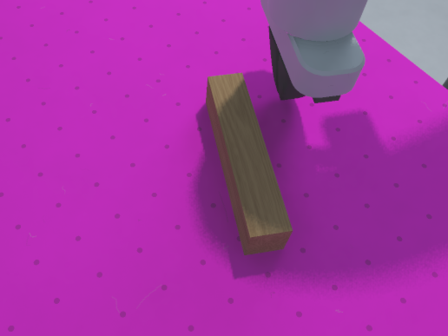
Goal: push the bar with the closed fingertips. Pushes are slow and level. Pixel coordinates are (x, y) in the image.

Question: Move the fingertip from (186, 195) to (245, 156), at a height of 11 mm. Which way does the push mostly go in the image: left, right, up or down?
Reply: right

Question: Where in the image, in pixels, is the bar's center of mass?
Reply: (243, 157)

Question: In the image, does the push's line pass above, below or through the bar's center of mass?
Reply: Through it

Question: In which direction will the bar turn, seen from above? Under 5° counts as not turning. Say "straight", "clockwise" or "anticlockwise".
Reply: straight
